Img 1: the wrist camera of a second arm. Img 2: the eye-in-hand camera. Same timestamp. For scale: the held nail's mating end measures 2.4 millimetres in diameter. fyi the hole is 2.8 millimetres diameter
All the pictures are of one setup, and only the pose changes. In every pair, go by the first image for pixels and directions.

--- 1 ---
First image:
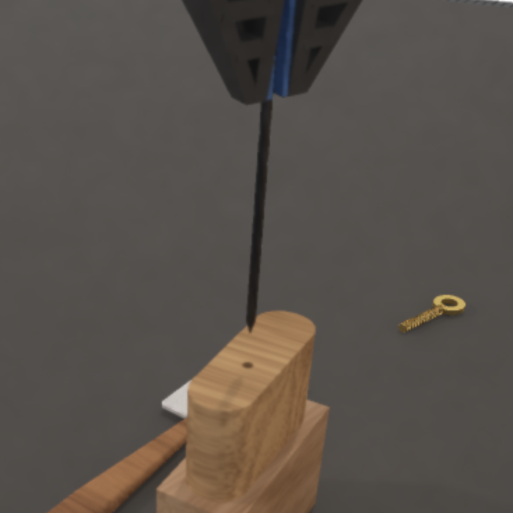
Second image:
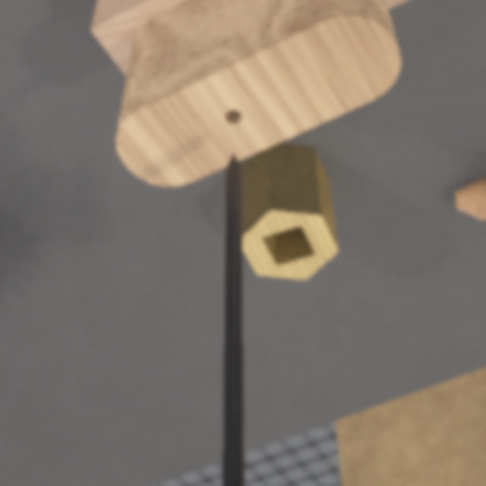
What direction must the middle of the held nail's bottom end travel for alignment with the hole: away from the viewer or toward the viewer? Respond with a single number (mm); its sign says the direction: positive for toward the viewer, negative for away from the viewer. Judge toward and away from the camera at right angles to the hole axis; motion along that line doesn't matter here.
0.0

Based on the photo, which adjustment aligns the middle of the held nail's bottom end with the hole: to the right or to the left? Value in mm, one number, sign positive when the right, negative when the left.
0.0

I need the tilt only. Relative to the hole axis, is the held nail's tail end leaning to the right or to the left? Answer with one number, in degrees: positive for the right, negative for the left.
0
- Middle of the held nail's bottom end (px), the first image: (250, 333)
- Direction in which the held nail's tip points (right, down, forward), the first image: [0.03, 0.79, 0.62]

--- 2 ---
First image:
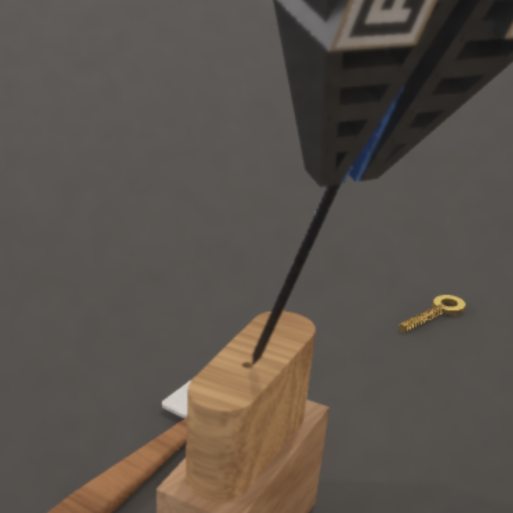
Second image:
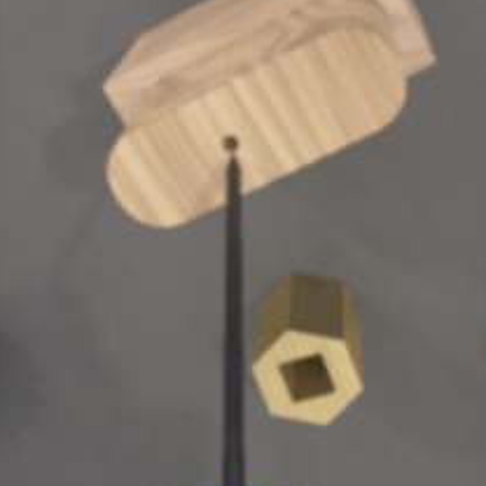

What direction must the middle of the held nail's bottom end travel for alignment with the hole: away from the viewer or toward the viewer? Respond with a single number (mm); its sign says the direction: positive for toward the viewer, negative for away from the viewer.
-0.8

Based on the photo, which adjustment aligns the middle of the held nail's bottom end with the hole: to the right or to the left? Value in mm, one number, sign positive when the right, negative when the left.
-1.2

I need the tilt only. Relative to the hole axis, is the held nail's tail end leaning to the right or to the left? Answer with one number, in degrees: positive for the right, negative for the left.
14
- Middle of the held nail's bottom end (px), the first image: (252, 364)
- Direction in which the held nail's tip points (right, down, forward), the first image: [-0.18, 0.62, 0.76]

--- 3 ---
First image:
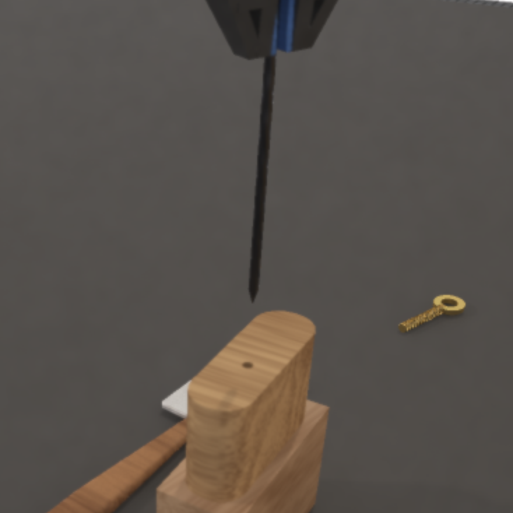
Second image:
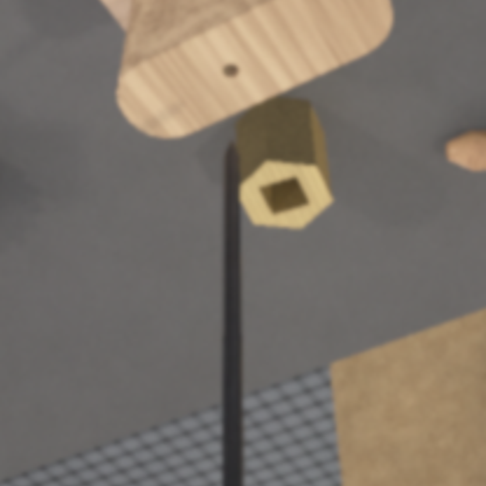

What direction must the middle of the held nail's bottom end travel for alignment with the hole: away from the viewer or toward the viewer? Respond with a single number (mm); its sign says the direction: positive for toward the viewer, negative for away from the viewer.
0.0

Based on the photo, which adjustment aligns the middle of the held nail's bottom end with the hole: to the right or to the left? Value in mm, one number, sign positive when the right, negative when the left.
-0.1

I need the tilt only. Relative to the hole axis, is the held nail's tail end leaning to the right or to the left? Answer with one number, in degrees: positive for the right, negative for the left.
0
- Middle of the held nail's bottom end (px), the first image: (252, 302)
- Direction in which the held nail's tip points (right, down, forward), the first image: [0.03, 0.79, 0.62]

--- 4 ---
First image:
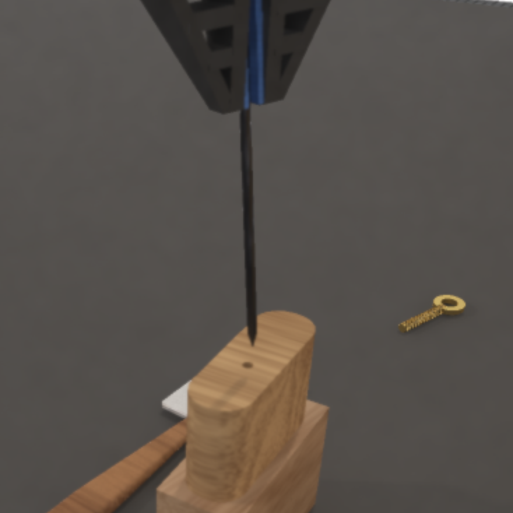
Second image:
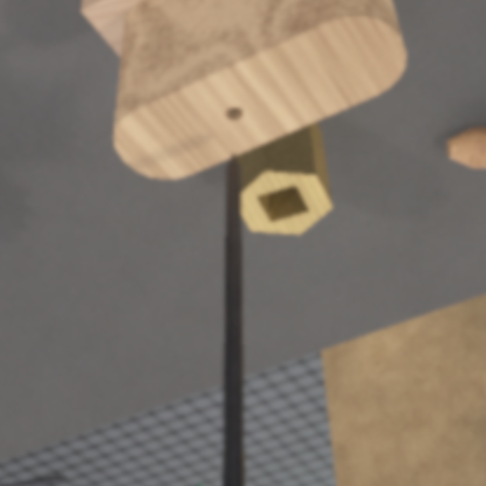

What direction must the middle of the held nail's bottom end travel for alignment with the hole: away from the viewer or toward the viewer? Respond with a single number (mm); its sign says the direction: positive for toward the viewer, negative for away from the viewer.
-1.8

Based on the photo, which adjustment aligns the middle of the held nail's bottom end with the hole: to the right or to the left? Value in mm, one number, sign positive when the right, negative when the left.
-0.9

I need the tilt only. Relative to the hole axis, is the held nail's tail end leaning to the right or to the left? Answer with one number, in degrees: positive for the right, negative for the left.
-5
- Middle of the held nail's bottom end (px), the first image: (252, 346)
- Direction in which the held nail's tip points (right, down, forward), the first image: [0.11, 0.84, 0.54]

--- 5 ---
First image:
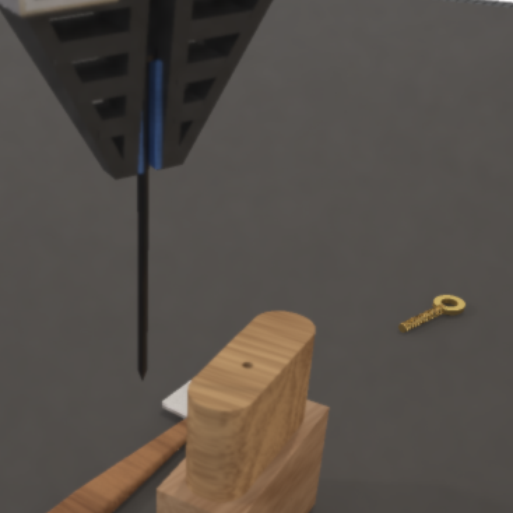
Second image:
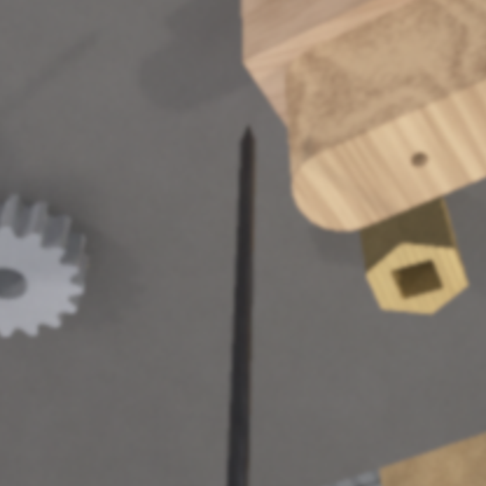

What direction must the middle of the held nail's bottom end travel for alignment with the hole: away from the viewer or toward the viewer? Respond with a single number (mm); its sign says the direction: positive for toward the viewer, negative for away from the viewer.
-7.8

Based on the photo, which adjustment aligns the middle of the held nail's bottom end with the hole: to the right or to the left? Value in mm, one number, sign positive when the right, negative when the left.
25.5

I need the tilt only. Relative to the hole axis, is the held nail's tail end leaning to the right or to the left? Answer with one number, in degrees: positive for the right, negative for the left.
1
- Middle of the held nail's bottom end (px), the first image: (142, 380)
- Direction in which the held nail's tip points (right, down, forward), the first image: [0.02, 0.72, 0.69]

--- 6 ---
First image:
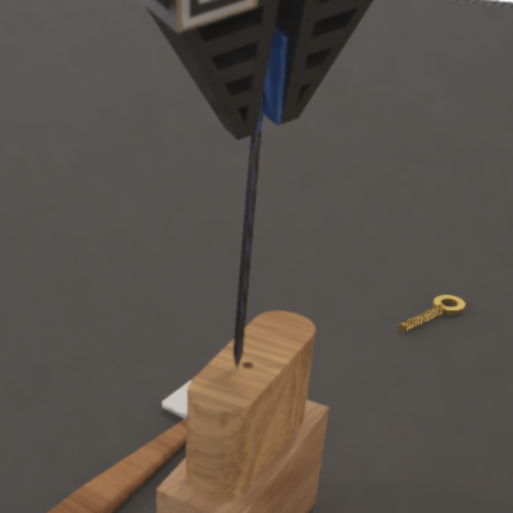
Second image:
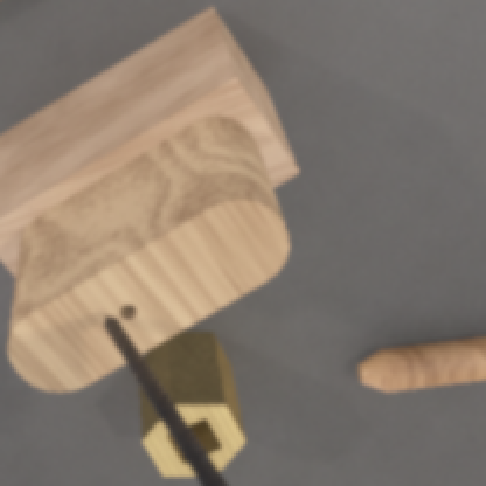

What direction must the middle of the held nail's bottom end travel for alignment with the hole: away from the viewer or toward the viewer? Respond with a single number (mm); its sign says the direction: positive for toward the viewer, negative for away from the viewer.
-2.1

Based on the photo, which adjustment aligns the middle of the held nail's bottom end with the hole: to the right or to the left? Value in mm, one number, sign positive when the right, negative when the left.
2.6

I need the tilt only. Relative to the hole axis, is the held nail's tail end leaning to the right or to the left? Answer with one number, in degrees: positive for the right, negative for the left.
1
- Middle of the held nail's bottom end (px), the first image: (236, 367)
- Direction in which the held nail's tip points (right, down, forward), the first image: [-0.04, 0.95, 0.30]
